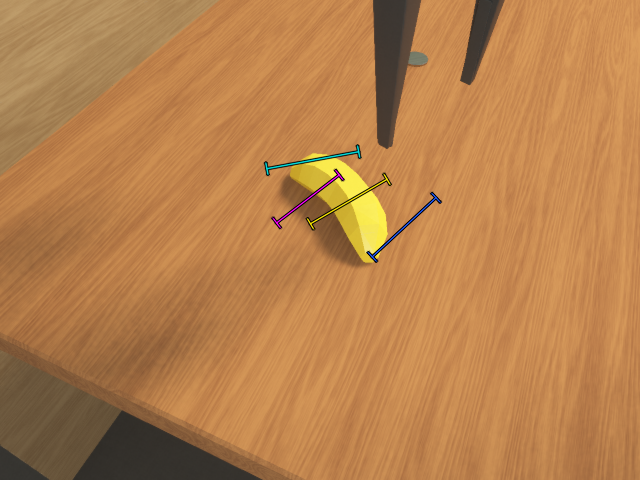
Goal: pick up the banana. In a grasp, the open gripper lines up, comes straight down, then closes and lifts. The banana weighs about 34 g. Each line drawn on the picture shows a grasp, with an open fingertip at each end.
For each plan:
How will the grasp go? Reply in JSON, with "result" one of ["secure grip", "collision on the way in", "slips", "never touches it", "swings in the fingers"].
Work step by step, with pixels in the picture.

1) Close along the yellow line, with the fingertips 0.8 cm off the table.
Open fingertips: (310, 223) and (387, 179)
Way in: clear.
The fingers overlap it by 1.7 cm from their tips.
Width at the pads: 2.9 cm
Once gripped, the pads press on it about 5° from head-on.
Weight: about 34 g
Center of mass: (342, 196), 0.5 cm horizontally from the middle of where it's gripped
The pads can hold that.
Answer: {"result": "secure grip"}
